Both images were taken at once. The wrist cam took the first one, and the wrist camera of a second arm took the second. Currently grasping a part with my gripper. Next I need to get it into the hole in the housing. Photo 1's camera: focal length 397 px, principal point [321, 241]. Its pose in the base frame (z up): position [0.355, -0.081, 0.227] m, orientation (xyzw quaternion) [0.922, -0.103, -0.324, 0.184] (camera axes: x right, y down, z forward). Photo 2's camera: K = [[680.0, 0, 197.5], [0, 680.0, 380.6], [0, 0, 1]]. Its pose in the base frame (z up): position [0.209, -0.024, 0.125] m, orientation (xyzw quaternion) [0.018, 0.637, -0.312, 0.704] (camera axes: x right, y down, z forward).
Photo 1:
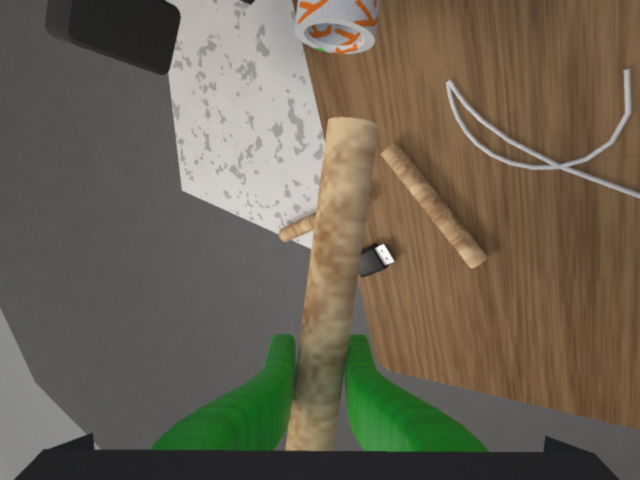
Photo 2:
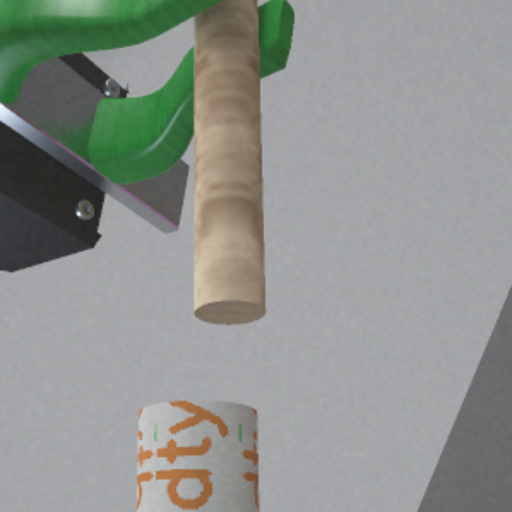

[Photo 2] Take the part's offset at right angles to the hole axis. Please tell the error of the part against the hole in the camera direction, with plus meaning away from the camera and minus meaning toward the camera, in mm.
+5 mm

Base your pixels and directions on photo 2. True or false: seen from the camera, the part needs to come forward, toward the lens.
True

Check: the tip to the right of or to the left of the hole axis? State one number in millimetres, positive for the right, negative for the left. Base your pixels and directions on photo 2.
5

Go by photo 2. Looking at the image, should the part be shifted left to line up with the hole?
Yes

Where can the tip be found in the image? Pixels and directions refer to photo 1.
[353, 123]

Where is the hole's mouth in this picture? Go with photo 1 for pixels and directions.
[334, 37]

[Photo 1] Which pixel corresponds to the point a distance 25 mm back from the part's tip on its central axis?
[338, 230]

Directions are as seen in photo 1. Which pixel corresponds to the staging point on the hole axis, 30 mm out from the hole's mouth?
[317, 171]

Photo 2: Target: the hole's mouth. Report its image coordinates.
[197, 413]

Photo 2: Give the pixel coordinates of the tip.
[230, 313]

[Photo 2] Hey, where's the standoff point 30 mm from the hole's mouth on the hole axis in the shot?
[197, 234]

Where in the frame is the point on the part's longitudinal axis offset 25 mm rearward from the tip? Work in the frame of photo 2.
[228, 178]

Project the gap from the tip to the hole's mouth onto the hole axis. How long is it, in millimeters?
18 mm

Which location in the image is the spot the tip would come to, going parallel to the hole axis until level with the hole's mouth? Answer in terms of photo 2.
[231, 419]

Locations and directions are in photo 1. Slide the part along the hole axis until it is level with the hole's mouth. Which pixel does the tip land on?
[364, 44]
